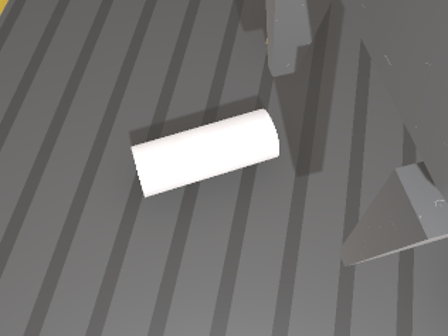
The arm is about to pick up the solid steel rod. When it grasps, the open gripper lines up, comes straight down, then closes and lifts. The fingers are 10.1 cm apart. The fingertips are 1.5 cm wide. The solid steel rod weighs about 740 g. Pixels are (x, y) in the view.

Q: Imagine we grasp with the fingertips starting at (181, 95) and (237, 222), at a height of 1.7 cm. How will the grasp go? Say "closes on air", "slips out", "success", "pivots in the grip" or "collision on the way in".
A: success
